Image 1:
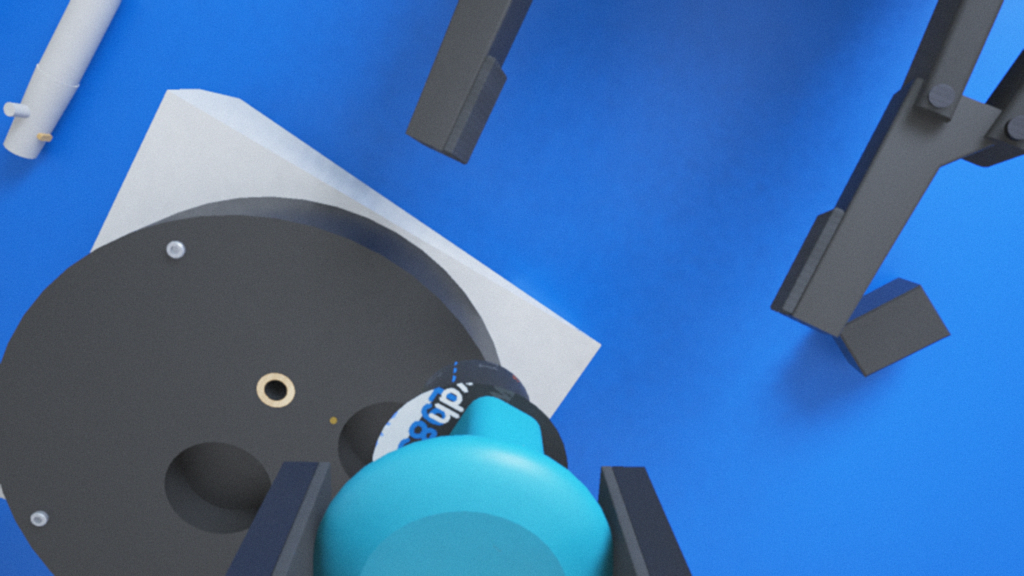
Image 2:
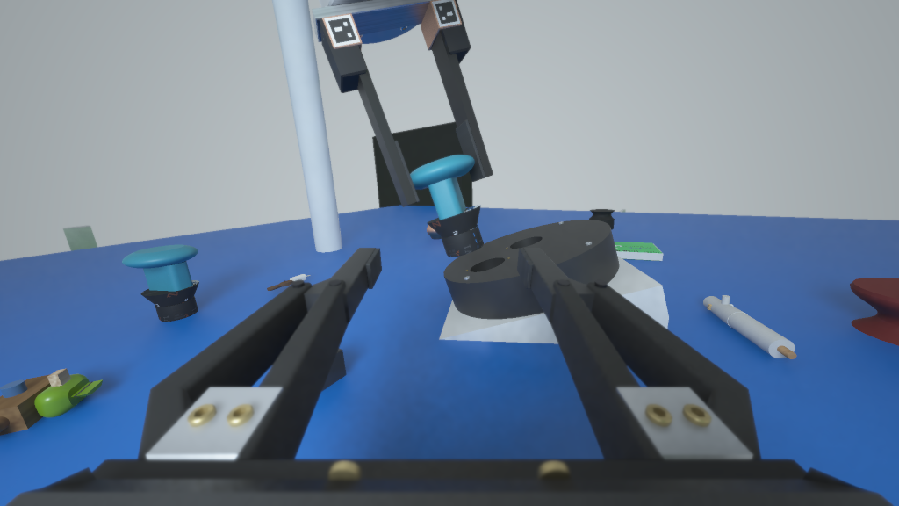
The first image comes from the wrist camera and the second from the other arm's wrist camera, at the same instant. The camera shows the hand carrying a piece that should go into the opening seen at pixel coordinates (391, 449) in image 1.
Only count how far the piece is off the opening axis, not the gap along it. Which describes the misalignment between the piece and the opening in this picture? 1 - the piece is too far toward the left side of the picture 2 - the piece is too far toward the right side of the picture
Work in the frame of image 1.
2
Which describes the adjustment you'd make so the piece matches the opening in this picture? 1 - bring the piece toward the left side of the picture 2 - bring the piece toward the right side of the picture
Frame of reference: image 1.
1
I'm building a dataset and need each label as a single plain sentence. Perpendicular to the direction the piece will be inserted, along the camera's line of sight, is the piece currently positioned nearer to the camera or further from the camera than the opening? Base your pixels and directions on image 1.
It is positioned nearer to the camera.
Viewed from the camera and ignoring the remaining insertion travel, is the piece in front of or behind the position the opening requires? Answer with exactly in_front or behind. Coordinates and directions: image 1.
in_front
